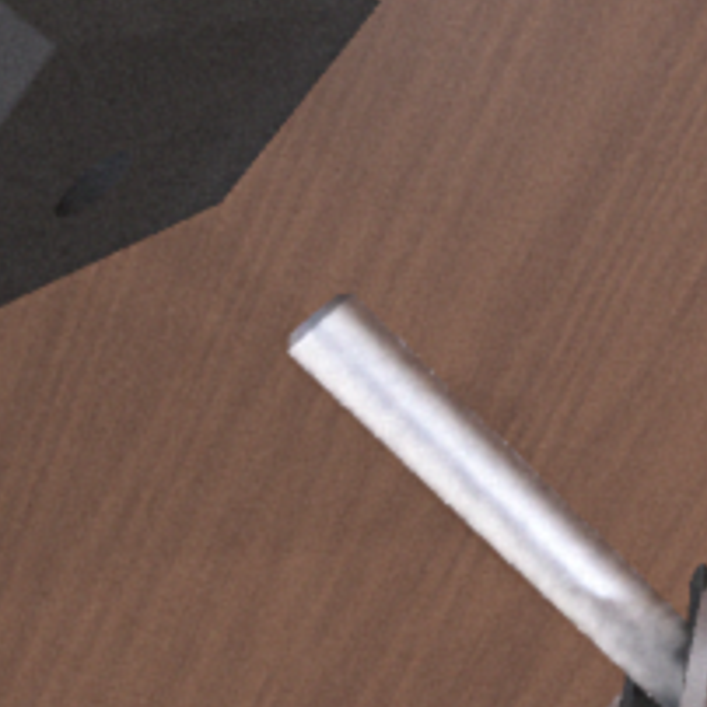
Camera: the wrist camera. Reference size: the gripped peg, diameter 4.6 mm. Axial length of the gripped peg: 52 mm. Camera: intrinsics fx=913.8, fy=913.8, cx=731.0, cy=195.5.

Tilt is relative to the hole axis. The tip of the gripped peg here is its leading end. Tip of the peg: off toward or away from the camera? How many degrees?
Toward, 4°
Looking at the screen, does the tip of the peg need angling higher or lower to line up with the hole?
Lower
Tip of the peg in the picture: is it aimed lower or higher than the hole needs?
higher
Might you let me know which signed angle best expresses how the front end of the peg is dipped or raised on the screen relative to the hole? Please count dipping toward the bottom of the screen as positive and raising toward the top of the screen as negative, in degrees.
-5°
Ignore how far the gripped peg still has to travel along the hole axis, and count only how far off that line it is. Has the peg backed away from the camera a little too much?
No
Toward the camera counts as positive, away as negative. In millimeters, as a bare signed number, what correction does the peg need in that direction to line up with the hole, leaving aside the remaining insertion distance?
-1.8
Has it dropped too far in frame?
No
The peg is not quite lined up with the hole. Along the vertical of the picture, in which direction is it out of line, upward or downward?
Upward
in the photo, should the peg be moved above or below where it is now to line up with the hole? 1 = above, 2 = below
2
